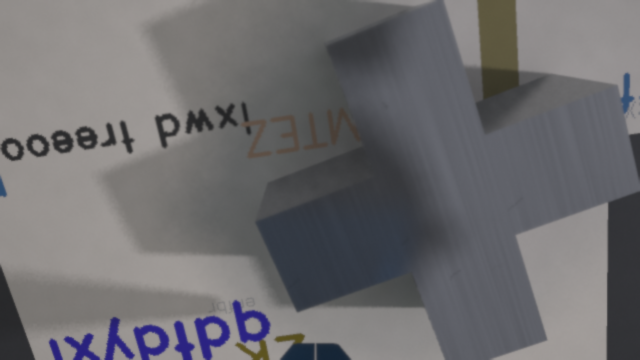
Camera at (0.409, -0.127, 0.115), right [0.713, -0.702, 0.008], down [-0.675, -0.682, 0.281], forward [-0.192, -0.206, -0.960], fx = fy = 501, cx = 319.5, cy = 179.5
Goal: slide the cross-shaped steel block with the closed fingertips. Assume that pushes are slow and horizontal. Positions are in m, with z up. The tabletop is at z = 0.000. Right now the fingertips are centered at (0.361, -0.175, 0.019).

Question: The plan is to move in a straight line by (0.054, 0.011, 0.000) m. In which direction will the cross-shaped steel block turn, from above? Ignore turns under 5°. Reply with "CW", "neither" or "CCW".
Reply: neither
